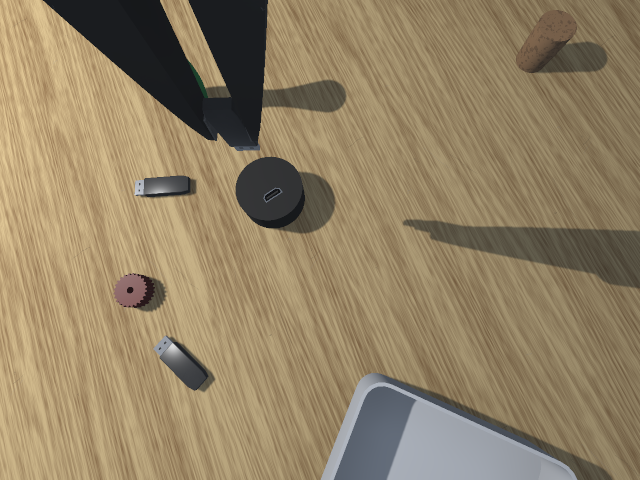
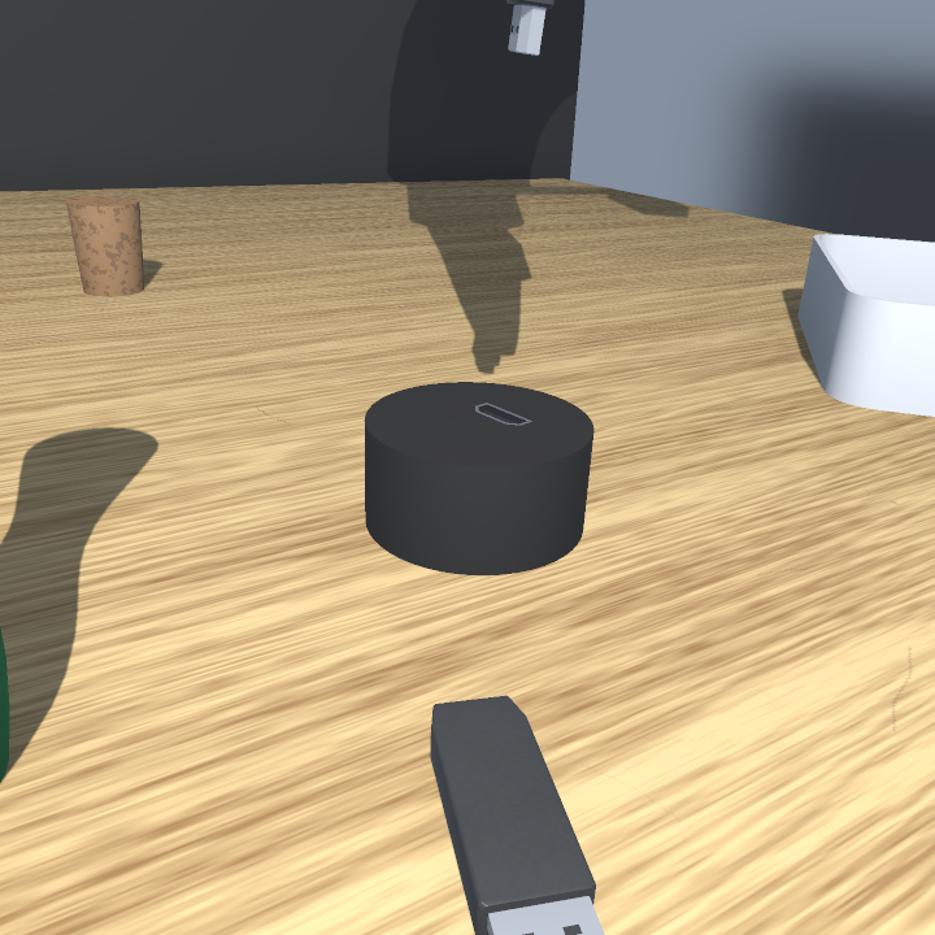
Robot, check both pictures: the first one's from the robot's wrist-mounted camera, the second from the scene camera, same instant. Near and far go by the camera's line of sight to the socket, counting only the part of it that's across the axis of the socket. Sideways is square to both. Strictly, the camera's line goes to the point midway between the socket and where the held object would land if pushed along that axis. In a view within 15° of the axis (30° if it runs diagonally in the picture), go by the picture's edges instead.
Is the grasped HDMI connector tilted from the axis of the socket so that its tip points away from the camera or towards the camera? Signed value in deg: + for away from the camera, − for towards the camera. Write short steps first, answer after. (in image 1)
If it were straight, the grasped HDMI connector would be seen about 30° from end-on
It's seen about 28° from end-on
Its back end leans 30 - 28 = 2° towards the camera, so its tip points away from the camera
So: 2
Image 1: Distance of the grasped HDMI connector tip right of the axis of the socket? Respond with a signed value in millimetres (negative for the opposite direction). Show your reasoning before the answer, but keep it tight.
Tip at [248, 147], socket at [272, 194]
Gap along the axis ≈ 82.5 mm
Pushed straight in, it lands at [272, 194]
Its miss has a component of 0.1 px left
Scale that way ≈ 1.2 px/mm
Offset = 0.1 / 1.2 = 0.1 mm
So: -0.1
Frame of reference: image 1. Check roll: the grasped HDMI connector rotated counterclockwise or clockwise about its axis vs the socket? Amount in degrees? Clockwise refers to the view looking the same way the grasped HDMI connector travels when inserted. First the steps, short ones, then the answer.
Across its tip, its midline runs from [237, 147] to [260, 146]
Matched to the socket, that would run from [239, 153] to [258, 140]
So it's rolled about 35° clockwise
So: clockwise, 35 degrees
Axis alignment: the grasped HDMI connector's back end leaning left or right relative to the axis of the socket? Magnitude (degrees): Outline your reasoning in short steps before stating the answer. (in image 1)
Tip at [248, 147]
30 mm back along its center line: [231, 123]
If it were straight, that would be at [234, 119]
The difference has a component of 4.9 px left
At about 1.96 px/mm, that's 4.9 / 1.96 = 2.5 mm
Its back end leans asin(2.5 / 30) = 5° that way, so its tip points right
So: left, 5 degrees
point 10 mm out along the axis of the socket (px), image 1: [270, 190]
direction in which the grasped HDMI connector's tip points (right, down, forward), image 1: [0.08, 0.13, 0.99]
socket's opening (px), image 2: [499, 414]
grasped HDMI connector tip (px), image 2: [522, 52]
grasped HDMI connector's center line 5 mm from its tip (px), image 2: [525, 26]
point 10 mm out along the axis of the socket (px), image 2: [502, 377]
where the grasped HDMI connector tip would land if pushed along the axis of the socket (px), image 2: [500, 414]
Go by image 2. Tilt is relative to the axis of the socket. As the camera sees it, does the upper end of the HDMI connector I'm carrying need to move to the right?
No
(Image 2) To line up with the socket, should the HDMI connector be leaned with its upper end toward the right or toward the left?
Its upper end should be leaned toward the left.
